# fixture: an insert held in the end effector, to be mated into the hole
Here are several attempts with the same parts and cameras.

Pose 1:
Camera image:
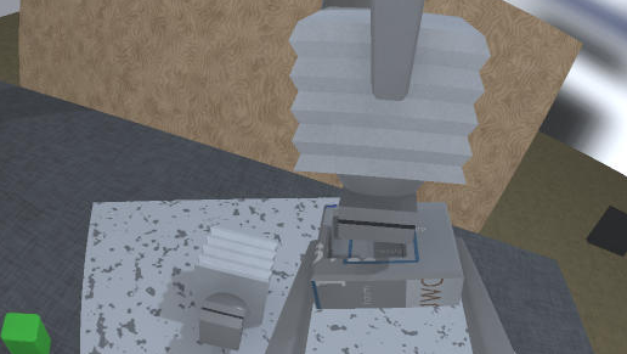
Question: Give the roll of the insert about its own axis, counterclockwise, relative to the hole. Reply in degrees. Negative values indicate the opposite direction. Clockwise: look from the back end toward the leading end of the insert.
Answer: -3

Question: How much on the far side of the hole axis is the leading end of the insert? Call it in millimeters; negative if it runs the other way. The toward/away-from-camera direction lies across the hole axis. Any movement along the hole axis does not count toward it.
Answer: -3.4
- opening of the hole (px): (365, 231)
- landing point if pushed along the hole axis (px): (378, 236)
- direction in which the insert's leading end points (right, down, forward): [-0.07, 0.81, 0.59]
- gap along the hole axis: 7.6 mm

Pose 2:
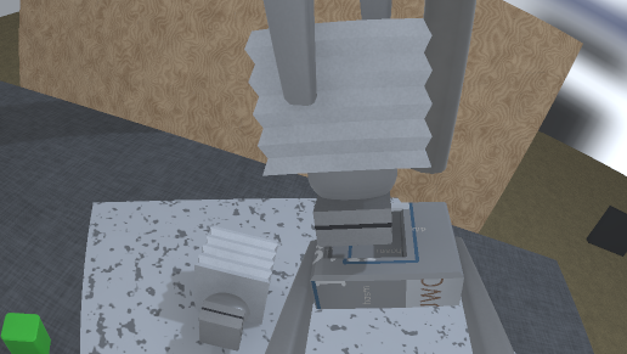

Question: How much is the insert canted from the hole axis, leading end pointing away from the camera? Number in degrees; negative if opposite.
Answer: -7

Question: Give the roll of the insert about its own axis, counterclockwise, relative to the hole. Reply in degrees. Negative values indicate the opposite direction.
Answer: 1

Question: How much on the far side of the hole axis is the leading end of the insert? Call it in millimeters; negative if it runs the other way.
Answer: -4.6
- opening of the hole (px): (365, 231)
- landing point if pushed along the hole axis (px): (357, 239)
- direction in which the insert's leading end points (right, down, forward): [0.03, 0.88, 0.48]
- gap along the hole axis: 5.8 mm

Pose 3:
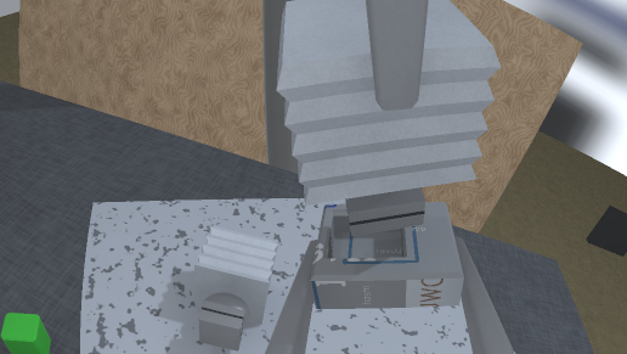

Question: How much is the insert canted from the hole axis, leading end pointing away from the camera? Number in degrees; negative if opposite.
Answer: 16

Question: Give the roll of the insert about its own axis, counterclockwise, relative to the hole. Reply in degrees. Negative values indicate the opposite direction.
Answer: 10

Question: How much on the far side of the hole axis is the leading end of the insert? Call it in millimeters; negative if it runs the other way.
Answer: 0.6
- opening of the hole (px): (365, 231)
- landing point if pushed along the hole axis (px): (381, 229)
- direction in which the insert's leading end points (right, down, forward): [0.01, 0.62, 0.79]
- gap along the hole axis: 11.7 mm

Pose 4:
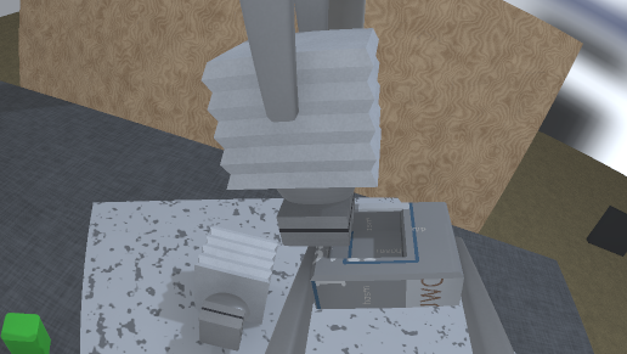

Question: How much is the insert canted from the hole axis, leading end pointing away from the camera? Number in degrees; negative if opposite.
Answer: -1

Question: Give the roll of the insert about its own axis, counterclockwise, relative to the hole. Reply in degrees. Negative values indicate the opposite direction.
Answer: -2

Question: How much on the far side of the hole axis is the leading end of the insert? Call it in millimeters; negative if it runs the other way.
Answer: 5.7
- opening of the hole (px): (365, 231)
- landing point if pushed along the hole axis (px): (321, 227)
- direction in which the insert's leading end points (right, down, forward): [0.02, 0.81, 0.58]
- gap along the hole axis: 0.3 mm

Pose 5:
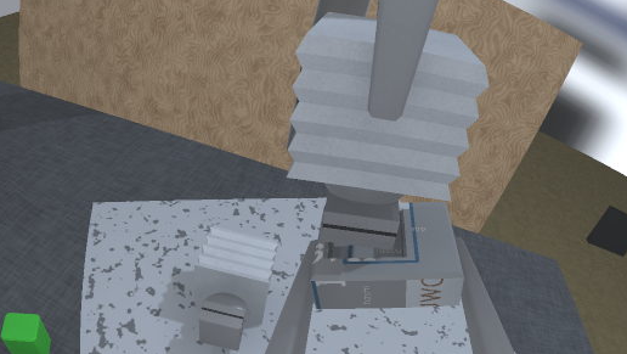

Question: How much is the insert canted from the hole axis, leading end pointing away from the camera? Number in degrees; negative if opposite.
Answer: 3

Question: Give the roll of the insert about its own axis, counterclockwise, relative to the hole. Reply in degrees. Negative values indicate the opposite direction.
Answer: 0

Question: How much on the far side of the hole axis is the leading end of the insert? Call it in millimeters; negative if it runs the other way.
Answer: -0.3
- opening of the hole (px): (365, 231)
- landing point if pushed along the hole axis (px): (358, 232)
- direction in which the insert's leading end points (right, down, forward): [-0.18, 0.78, 0.60]
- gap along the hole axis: 3.9 mm

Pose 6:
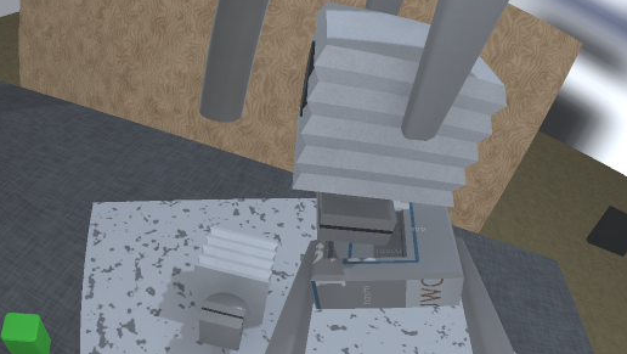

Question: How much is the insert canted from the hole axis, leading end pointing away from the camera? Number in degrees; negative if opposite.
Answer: 9

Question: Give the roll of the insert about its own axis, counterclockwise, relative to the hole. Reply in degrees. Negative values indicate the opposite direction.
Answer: 8

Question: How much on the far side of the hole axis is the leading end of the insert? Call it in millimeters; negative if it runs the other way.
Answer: 0.8
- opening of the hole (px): (365, 231)
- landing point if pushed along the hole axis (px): (350, 231)
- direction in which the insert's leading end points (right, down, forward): [-0.27, 0.69, 0.67]
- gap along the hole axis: 6.1 mm
